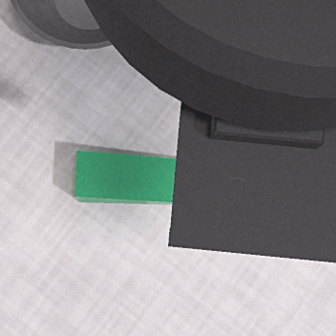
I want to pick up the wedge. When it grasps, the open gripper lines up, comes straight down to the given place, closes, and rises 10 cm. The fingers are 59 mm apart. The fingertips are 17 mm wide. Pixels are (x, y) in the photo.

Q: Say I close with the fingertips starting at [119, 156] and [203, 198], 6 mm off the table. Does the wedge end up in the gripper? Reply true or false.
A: false
